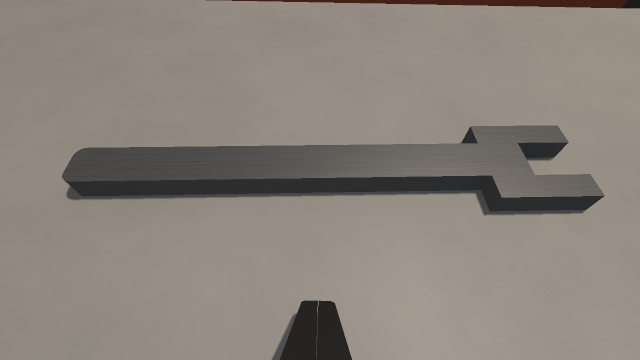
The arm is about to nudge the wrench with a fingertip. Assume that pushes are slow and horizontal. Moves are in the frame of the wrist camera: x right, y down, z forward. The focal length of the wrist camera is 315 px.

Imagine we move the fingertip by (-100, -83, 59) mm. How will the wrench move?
It slides, and turns clockwise by about 15° (seen from above).

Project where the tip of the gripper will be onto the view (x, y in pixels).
(144, 120)
